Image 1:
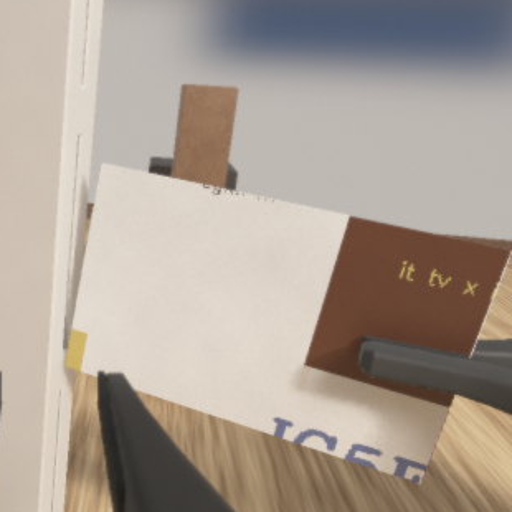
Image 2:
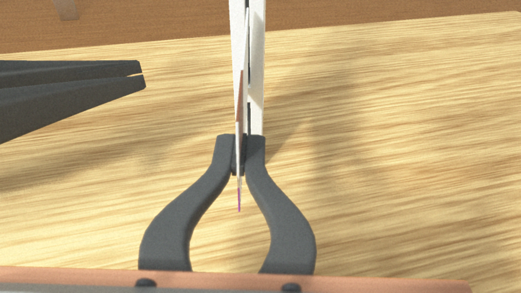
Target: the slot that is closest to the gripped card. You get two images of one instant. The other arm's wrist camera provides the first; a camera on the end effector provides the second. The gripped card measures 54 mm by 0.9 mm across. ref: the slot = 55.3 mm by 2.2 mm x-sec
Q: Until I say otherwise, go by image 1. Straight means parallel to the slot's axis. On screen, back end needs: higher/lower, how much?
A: Higher, 5°
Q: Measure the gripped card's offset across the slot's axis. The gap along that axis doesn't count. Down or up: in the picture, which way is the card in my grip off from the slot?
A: down
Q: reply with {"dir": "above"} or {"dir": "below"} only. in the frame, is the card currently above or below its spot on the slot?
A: {"dir": "below"}
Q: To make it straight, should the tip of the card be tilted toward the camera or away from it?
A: The tip should be tilted 2° away from the camera.
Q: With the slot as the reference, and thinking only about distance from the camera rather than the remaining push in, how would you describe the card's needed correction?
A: Closer to the camera
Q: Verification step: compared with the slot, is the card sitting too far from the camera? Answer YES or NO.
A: YES
